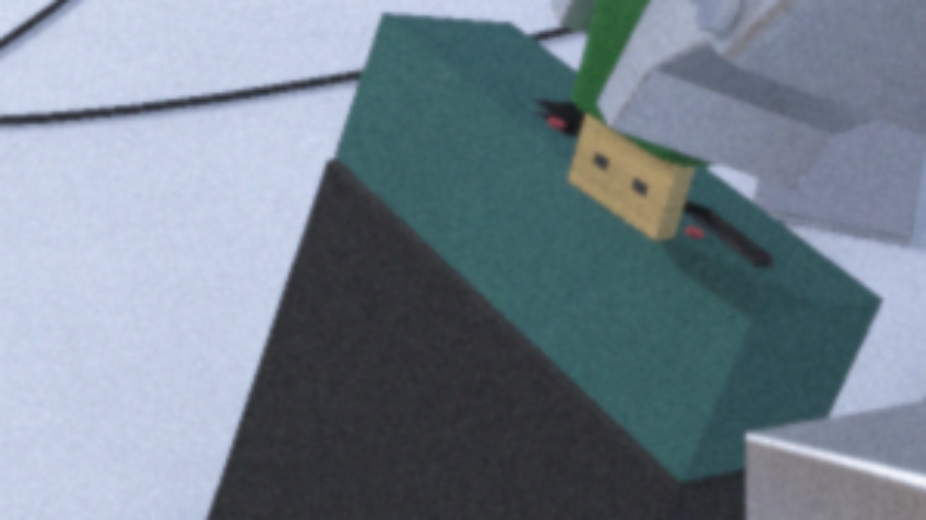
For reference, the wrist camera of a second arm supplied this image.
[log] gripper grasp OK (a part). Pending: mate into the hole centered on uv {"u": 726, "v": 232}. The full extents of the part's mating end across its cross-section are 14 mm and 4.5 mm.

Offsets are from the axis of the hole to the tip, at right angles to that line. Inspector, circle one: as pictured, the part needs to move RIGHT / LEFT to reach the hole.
Right

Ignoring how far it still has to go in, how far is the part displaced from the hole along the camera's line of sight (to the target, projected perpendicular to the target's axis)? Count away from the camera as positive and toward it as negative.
-12.6 mm

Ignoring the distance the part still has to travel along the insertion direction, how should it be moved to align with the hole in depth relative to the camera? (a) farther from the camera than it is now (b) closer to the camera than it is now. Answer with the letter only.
a

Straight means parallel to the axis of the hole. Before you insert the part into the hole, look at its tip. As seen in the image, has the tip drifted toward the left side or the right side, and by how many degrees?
The right side, 5 degrees

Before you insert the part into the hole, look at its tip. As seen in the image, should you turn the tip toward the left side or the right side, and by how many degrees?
The left side, 5 degrees
